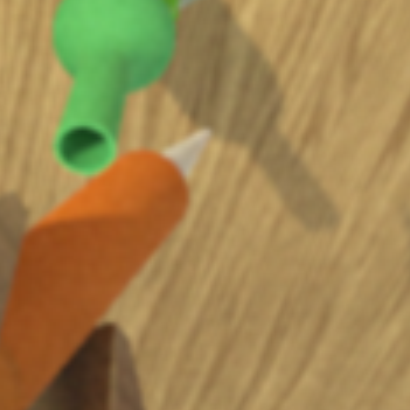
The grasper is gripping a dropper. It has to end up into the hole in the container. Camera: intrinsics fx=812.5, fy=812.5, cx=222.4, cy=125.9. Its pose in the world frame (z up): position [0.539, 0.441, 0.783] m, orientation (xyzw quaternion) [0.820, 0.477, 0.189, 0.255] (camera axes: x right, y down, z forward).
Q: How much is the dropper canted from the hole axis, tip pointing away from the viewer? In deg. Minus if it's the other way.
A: 12
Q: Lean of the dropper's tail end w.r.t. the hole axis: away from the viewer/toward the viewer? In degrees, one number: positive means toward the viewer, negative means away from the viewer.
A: 12
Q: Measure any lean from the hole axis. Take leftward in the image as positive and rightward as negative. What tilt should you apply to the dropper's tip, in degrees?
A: 17°
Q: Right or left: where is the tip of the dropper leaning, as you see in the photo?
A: right
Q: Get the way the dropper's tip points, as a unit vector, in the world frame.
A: [0.45, 0.11, -0.88]
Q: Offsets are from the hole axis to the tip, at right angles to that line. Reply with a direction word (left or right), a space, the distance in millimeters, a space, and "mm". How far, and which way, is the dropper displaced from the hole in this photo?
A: right 31.1 mm
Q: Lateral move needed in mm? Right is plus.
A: -31.1 mm
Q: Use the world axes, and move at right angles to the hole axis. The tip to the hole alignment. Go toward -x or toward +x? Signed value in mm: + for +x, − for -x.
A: -11.0
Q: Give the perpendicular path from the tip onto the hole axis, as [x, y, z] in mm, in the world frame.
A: [-11.0, -30.9, -1.4]
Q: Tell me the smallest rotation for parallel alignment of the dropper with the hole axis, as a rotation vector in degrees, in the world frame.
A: [-7, 20, -1]
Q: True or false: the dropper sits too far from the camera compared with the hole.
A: False
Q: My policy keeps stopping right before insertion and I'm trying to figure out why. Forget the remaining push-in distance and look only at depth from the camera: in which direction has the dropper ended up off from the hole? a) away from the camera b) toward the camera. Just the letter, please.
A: b
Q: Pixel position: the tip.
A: (206, 133)
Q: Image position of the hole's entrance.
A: (84, 148)
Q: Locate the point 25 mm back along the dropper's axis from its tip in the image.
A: (177, 162)
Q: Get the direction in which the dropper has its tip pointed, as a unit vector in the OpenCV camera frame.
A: [0.26, -0.26, 0.93]
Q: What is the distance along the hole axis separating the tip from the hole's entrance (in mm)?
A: 0.6 mm
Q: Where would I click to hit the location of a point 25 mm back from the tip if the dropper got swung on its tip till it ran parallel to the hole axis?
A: (205, 187)
